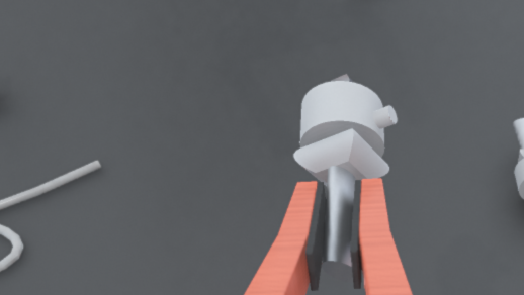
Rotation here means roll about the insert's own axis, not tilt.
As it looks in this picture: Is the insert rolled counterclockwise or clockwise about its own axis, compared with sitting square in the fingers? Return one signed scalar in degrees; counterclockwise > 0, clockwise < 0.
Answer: 26.7

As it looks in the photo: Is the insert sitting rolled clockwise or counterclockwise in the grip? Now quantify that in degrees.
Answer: Counterclockwise, 26.7°

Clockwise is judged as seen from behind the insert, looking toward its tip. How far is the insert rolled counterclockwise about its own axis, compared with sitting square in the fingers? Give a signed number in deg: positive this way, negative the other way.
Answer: 26.7
